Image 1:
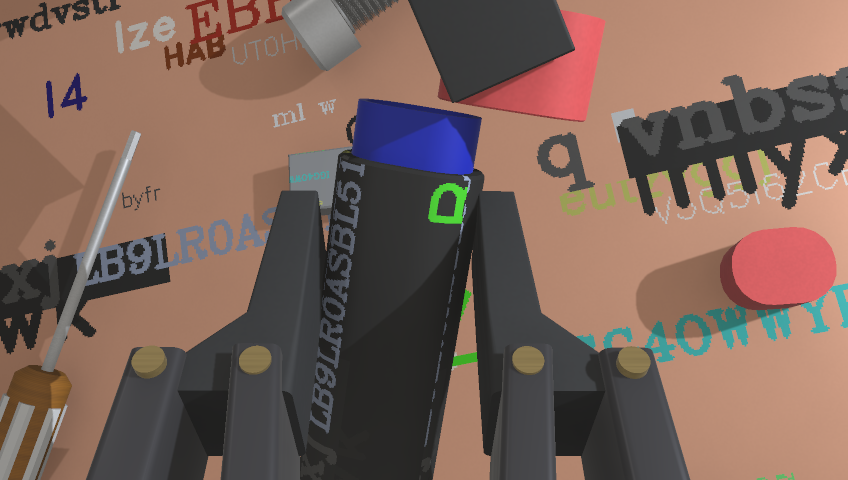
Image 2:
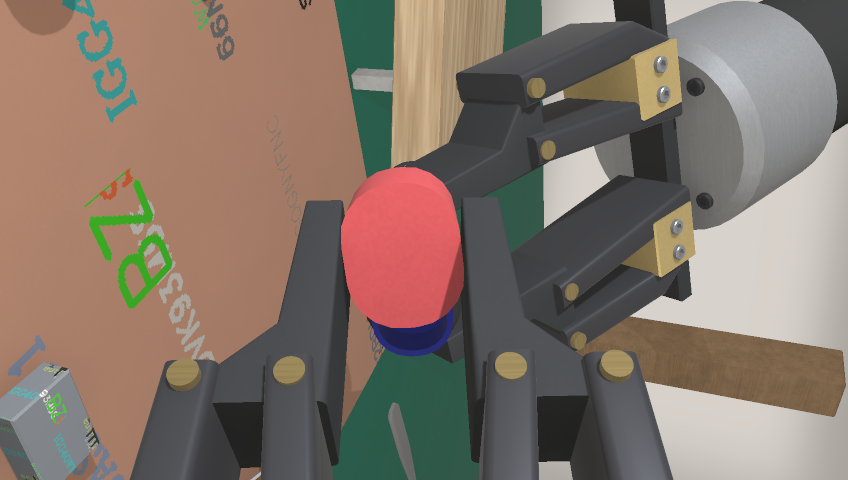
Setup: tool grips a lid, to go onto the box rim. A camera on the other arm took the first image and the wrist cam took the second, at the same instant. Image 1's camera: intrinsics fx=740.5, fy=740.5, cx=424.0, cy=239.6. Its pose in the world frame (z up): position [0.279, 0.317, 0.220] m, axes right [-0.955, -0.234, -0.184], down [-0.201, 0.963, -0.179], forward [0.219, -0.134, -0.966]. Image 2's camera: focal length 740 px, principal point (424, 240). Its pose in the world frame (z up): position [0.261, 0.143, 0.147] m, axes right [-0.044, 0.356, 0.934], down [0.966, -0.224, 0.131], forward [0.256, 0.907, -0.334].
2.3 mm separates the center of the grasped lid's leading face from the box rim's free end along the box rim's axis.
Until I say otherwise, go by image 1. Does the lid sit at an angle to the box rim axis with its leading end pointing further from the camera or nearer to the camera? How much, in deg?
0 degrees
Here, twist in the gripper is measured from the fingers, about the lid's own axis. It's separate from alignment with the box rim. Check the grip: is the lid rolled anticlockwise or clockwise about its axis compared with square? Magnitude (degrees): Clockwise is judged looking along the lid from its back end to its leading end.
anticlockwise, 6 degrees
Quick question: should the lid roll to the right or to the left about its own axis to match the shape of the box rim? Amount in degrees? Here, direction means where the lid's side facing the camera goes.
left, 6 degrees
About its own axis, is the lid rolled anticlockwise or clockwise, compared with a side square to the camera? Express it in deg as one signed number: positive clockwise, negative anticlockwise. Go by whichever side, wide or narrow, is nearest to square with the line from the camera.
-1
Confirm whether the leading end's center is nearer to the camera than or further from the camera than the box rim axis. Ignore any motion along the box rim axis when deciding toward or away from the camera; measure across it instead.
nearer
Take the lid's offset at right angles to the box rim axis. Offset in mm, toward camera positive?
1 mm
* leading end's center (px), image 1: (510, 109)
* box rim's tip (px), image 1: (420, 108)
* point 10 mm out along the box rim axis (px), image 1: (429, 51)
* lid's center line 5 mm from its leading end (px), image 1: (515, 81)
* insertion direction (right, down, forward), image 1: [-0.15, 0.96, 0.23]
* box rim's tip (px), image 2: (412, 305)
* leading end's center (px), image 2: (404, 233)
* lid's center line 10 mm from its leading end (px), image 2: (403, 246)
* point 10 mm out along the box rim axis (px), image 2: (411, 323)
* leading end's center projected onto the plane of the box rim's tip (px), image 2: (404, 230)
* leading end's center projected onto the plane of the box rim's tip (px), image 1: (508, 122)
